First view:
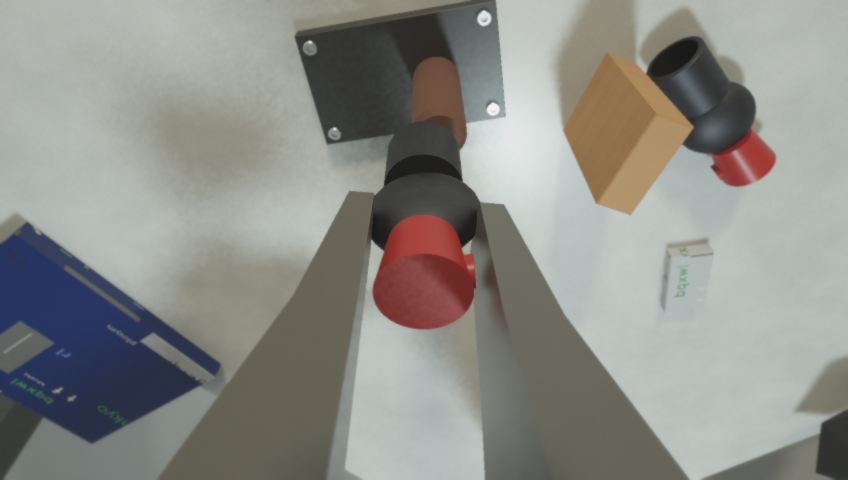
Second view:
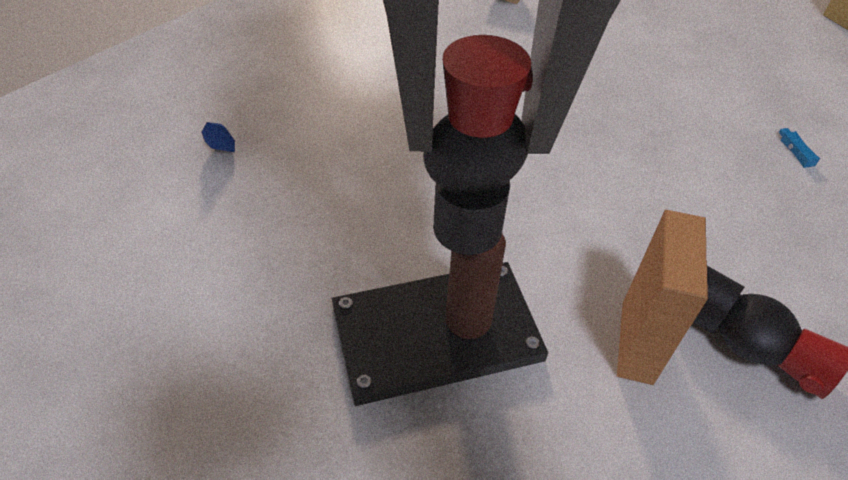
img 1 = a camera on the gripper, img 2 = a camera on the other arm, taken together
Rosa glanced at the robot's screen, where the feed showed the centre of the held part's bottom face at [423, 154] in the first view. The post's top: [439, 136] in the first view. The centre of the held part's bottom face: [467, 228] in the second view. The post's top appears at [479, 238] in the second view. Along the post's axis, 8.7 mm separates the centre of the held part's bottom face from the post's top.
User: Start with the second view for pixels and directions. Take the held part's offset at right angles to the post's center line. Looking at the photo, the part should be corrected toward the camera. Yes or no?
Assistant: No

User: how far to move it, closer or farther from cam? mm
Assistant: farther, 3.6 mm

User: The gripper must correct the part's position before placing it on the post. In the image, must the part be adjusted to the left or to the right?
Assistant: To the right

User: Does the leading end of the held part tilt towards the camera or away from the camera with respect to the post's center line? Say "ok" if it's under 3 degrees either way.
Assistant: ok
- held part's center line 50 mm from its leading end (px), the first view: [423, 243]
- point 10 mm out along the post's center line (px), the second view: [482, 220]
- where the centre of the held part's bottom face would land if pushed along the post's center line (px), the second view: [465, 244]
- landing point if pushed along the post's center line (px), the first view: [423, 142]
